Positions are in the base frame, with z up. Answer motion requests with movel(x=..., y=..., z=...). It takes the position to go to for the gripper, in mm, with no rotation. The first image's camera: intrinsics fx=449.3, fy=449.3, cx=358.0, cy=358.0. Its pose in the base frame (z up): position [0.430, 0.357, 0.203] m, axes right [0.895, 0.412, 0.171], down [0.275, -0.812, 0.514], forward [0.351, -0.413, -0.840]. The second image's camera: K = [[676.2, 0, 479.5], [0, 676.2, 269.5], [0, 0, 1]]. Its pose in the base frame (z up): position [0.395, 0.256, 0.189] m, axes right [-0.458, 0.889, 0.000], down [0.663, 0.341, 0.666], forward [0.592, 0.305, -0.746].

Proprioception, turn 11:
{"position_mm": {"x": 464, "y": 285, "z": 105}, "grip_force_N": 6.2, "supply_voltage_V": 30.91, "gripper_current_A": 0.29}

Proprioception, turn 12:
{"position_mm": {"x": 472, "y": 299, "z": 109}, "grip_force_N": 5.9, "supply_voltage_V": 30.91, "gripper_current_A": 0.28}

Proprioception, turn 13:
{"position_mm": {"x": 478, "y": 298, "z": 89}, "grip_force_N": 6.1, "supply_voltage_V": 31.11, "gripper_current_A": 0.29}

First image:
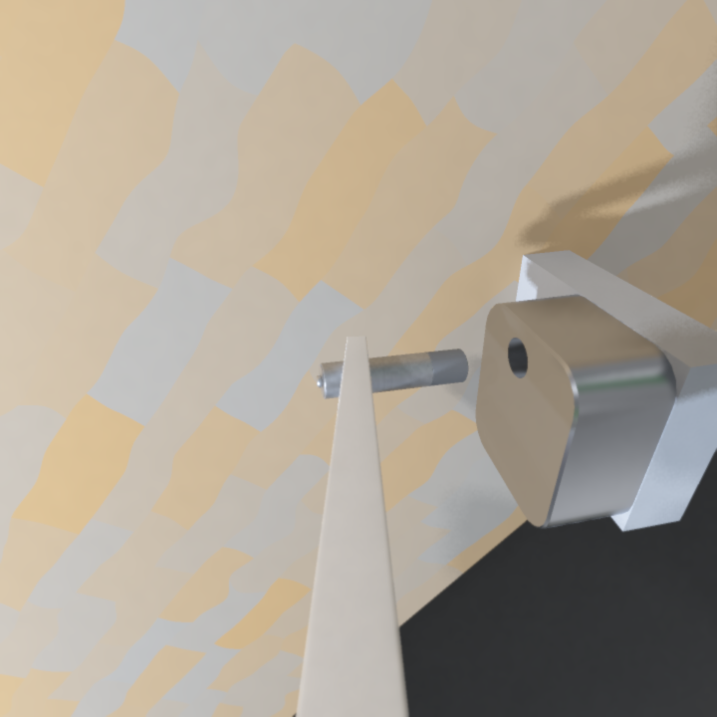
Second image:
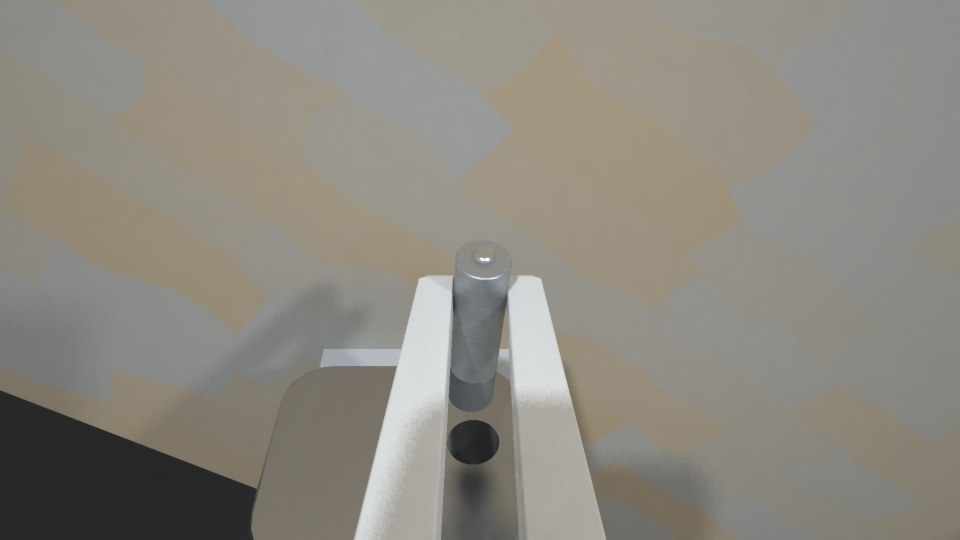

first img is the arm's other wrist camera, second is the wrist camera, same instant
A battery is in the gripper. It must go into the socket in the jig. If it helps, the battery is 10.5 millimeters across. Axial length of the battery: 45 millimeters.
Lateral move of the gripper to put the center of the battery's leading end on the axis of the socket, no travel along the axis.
movel(x=478, y=298, z=90)
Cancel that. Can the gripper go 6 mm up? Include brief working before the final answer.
Now at {"x": 478, "y": 298, "z": 89}
Move by {"x": 0, "y": 0, "z": 6}
x: 478 + 0 = 478
y: 298 + 0 = 298
z: 89 + 6 = 95
Final answer: movel(x=478, y=298, z=95)
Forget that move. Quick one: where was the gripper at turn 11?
{"x": 464, "y": 285, "z": 105}
